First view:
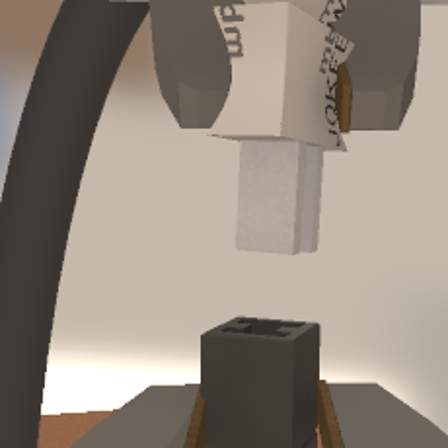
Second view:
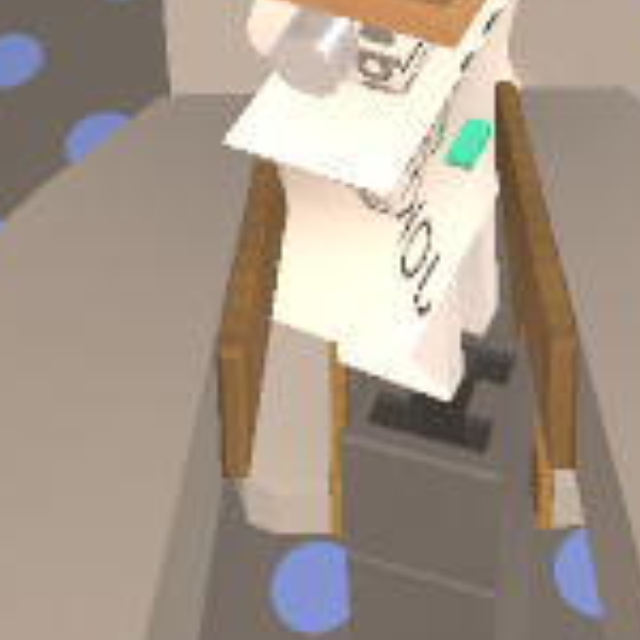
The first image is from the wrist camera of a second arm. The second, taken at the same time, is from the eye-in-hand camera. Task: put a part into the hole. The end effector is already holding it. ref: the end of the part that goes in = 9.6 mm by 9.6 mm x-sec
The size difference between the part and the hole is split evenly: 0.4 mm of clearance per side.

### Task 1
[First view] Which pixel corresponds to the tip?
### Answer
(277, 251)
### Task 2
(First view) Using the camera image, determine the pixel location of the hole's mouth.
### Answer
(263, 327)
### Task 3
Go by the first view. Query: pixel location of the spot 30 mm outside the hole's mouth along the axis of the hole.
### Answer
(265, 126)
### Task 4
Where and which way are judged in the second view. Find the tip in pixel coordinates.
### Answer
(419, 337)
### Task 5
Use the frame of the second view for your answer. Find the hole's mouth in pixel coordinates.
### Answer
(443, 388)
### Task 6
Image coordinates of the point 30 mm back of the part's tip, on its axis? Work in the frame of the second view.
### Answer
(398, 68)
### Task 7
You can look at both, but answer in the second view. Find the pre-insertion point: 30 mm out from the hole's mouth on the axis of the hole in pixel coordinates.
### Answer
(442, 142)
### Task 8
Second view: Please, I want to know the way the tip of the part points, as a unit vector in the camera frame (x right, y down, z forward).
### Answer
[0.04, 0.78, 0.62]
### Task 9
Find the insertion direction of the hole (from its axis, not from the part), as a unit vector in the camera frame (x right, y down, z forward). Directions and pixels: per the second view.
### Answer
[0.00, 0.80, 0.61]
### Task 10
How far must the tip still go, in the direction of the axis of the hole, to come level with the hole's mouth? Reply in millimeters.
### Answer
11 mm
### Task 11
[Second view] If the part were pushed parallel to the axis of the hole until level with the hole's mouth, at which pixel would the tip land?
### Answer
(420, 423)
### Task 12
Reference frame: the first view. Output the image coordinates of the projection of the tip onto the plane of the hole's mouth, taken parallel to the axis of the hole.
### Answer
(276, 323)
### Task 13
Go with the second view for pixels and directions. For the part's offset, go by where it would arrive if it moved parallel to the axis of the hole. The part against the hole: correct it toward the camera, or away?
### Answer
away
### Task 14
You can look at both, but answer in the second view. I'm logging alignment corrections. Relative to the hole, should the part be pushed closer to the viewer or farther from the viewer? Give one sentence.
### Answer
It should be pushed farther from the viewer.
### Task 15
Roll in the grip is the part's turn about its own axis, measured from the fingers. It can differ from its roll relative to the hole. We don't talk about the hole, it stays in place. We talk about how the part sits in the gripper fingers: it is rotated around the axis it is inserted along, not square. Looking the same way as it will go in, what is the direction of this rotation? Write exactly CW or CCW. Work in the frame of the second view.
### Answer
CW
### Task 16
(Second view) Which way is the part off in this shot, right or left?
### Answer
It's off to the left.
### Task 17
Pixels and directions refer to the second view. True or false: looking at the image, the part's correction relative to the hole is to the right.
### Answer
True
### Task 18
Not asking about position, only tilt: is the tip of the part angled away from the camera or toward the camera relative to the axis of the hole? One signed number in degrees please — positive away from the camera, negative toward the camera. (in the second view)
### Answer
+1.3
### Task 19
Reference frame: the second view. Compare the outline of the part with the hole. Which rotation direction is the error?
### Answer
Clockwise
